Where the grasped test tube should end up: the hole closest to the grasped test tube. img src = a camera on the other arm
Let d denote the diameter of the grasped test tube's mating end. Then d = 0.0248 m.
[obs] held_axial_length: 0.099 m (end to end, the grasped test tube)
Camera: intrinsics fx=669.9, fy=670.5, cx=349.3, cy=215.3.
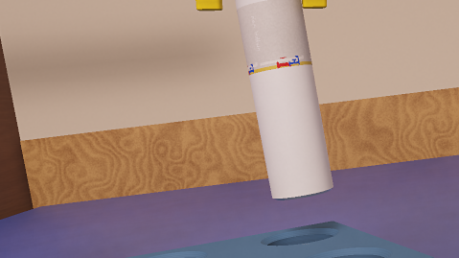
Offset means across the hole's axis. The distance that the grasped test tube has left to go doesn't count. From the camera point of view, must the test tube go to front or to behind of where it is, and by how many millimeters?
To front, 9.1 mm
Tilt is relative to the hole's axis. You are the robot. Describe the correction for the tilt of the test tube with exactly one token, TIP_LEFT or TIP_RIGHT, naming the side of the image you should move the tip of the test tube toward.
TIP_LEFT
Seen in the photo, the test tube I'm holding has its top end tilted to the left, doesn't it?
Yes
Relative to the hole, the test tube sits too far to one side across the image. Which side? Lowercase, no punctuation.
right
